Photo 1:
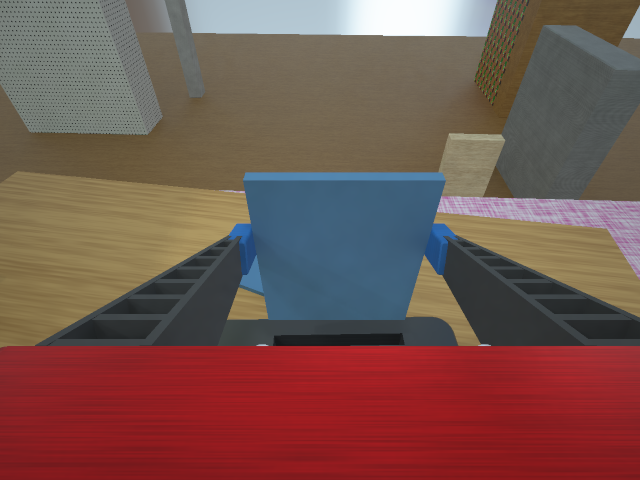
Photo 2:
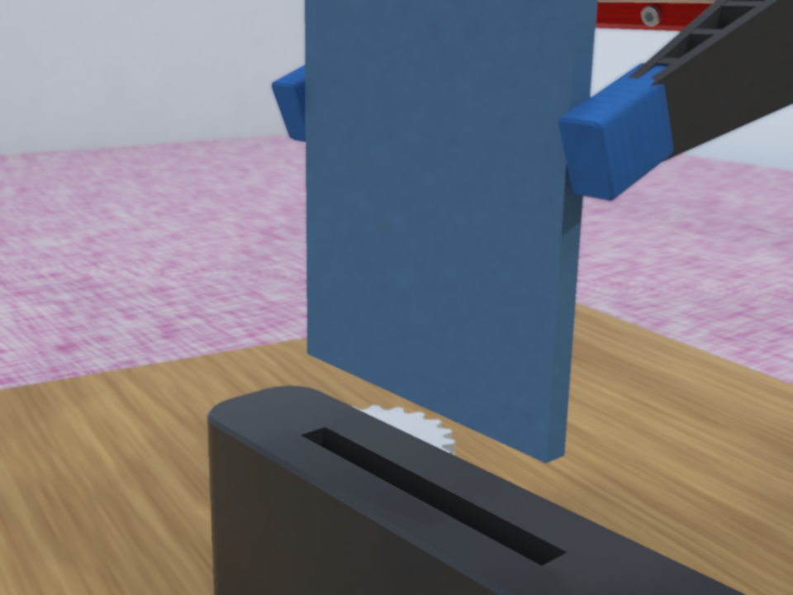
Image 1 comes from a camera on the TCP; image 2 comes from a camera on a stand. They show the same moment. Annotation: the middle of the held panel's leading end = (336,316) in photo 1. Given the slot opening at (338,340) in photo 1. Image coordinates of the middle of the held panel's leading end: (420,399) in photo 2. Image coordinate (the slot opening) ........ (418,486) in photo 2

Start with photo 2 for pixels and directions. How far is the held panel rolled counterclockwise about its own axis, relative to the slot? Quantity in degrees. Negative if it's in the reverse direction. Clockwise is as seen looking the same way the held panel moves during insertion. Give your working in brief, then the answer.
Across its leading end, its midline runs from (410,402) to (429,396)
Matched to the slot, that would run from (411,402) to (429,396)
So it's rolled about 1° clockwise
Answer: -1

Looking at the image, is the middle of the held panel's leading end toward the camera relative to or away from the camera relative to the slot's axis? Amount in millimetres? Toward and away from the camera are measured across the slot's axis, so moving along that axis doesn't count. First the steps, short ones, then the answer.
Photo 2: leading end at (420,399), slot at (418,486)
Photo 1: leading end at (336,316), slot at (338,340)
Let g be the gap along the axis, d the offset away from photo 2's camera, and s the offset to the right in photo 2
s ≈ -0.1 mm
In photo 2 it looks 16.7 mm out along the axis: 0.89 g + 0.46 d = 16.7
In photo 1 it looks -1.9 mm across the axis (right is positive): 0.8 d - 0.6 s = -1.9
Solving: g = 20.0 mm, d = -2.4 mm
Answer: toward, 2.4 mm
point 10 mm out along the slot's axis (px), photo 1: (339,330)
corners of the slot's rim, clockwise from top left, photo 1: (273,335), (402,333), (404,344), (272,347)
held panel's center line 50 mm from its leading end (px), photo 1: (340,246)
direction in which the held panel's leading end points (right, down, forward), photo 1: [0.00, 0.72, 0.70]
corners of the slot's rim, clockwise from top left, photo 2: (300,435), (325,426), (567,552), (541,566)
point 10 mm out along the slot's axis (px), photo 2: (419,441)
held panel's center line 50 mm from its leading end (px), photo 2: (427,141)
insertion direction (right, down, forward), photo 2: [-0.02, 0.96, 0.28]
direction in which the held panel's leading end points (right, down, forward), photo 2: [-0.02, 0.96, 0.28]
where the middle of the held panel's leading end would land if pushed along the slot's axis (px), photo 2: (417,492)
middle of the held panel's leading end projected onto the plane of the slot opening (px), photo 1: (335,337)

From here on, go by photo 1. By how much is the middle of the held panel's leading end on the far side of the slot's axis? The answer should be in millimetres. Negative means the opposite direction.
1.6

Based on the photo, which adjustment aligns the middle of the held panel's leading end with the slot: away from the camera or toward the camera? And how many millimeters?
toward, 1.6 mm
